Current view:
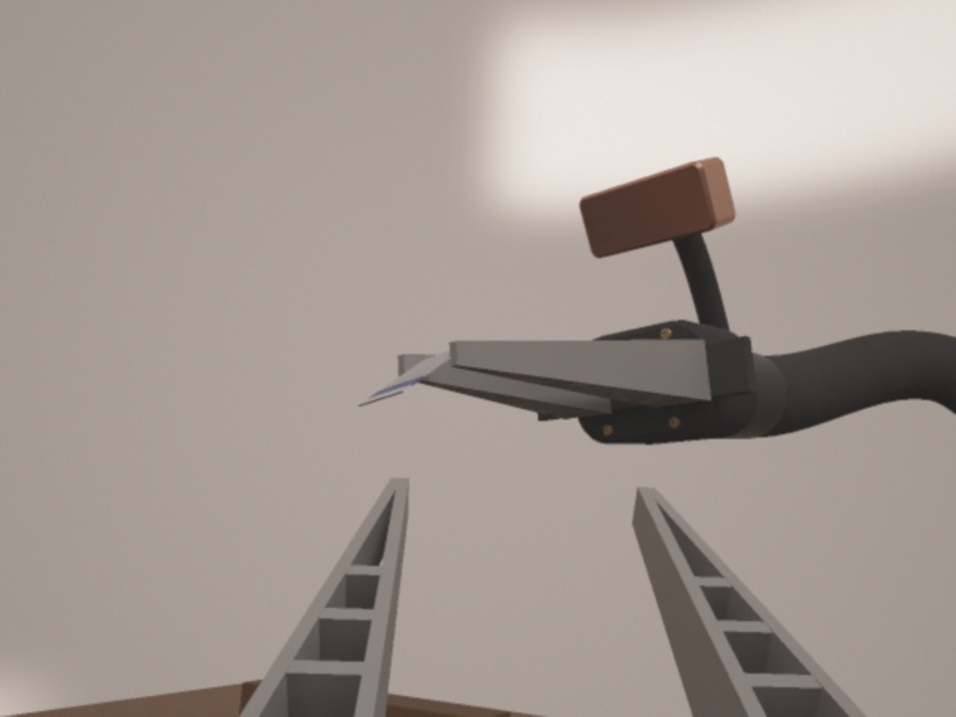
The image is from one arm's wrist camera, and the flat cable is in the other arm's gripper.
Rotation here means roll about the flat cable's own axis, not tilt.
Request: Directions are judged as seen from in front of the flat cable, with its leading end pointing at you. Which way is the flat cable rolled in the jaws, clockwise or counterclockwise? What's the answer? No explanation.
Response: counterclockwise

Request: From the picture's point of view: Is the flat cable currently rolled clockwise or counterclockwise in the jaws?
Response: counterclockwise
